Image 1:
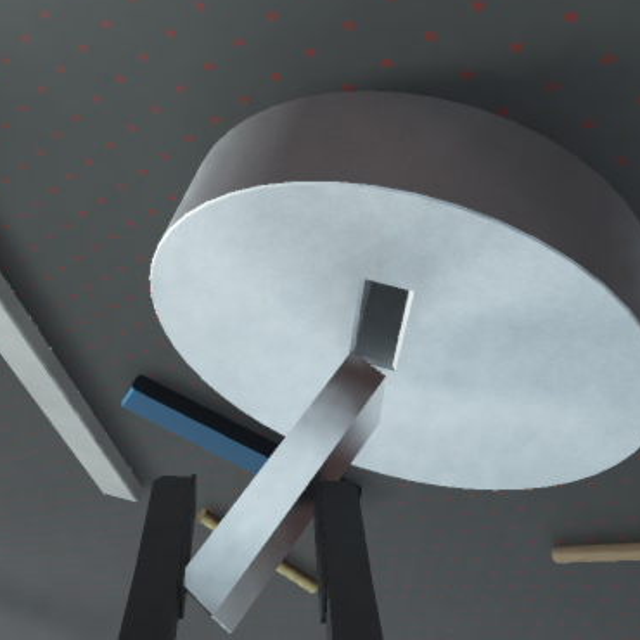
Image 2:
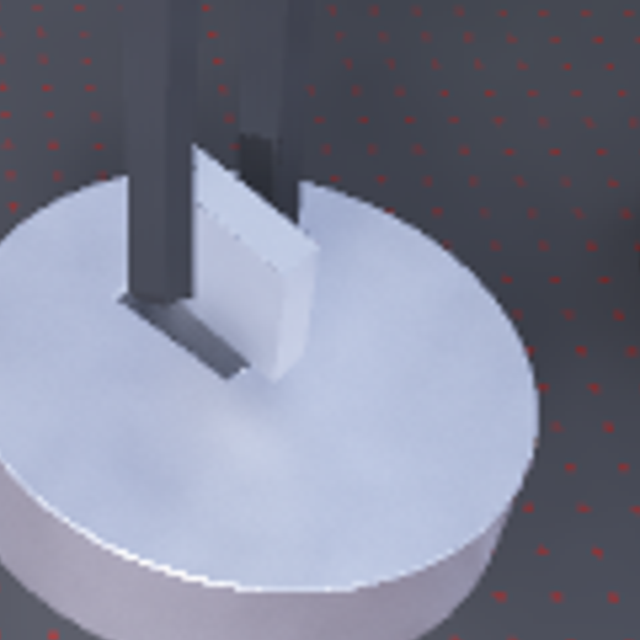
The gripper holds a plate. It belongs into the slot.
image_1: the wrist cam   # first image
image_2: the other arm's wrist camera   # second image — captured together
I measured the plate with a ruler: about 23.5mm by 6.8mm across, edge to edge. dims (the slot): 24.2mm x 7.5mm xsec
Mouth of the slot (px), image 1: (378, 327)
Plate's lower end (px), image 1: (367, 388)
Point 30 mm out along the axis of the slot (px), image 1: (338, 498)
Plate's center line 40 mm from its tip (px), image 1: (215, 594)
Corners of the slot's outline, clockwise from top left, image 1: (364, 281), (409, 293), (391, 368), (352, 357)
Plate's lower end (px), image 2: (232, 321)
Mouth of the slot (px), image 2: (185, 324)
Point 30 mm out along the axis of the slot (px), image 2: (214, 190)
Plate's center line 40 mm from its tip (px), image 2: (238, 215)
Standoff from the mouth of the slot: 7.3 mm
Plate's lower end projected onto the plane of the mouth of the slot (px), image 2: (225, 352)
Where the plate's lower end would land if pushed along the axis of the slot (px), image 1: (375, 352)
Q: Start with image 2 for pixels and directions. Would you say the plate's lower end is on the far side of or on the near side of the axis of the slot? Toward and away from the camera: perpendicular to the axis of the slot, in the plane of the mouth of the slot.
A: Near side
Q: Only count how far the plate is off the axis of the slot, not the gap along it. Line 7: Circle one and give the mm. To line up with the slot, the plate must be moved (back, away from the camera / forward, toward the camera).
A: Back, away from the camera, 4.2 mm
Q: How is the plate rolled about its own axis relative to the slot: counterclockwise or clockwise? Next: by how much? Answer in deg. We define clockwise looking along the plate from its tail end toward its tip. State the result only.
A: 0°
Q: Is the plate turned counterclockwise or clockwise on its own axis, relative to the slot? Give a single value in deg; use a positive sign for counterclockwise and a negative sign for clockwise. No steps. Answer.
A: 0
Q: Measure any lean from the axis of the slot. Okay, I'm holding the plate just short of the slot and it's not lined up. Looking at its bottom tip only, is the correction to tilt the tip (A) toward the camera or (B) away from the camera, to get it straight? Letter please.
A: A
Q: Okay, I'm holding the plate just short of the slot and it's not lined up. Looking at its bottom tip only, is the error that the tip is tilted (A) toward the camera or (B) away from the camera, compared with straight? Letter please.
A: B
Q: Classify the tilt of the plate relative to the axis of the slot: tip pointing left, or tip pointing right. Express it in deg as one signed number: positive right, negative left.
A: 4
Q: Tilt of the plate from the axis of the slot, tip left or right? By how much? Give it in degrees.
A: Right, 4°
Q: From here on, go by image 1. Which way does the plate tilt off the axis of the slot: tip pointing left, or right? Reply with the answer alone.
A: Right
